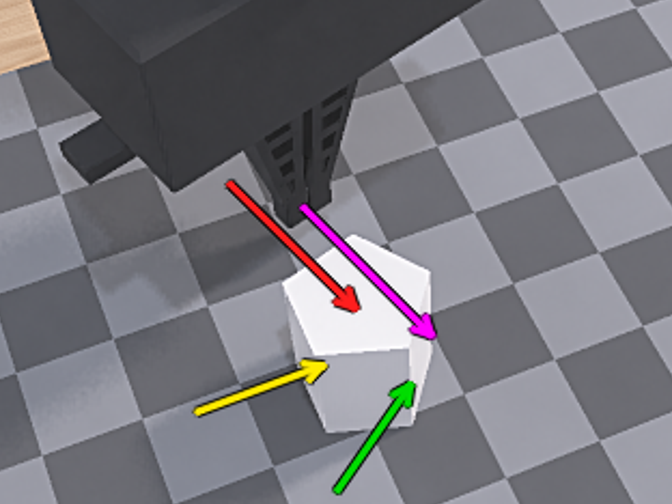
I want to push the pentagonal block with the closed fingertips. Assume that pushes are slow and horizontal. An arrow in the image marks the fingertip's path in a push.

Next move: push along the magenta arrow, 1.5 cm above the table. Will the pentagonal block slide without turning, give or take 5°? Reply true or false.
false
